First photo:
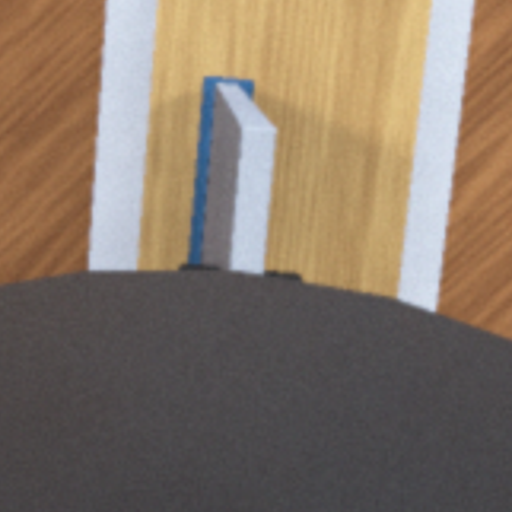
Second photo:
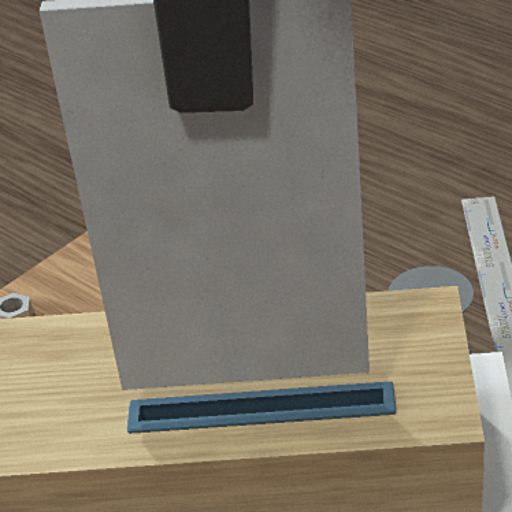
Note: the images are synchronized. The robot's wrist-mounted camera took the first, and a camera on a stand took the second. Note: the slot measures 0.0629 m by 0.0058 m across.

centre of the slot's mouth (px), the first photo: [215, 229]
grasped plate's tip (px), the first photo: [214, 225]
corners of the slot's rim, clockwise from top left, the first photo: [214, 89], [240, 92], [216, 364], [191, 362]
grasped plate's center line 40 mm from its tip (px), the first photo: [222, 263]
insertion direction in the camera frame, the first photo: [-0.03, -0.18, 0.98]
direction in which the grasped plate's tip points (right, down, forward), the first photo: [-0.10, -0.19, 0.98]
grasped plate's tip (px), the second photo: [246, 376]
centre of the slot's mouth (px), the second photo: [261, 404]
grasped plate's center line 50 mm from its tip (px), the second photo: [223, 203]
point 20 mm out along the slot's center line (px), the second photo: [252, 346]
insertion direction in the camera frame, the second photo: [0.06, 0.71, 0.71]
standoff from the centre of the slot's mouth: 10.4 mm
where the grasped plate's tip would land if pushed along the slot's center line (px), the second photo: [250, 405]
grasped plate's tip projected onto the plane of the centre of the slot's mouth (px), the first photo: [216, 218]
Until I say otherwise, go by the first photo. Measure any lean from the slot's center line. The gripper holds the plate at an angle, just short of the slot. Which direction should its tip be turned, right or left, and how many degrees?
Right, 4.2 degrees
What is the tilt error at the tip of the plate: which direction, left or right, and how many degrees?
Left, 4.2°
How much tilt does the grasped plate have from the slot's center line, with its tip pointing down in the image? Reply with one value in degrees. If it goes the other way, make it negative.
-0.7
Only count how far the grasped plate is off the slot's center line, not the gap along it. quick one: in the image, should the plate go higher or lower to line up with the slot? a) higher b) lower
b
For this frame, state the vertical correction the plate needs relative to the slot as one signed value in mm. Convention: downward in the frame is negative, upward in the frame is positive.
-2.7 mm
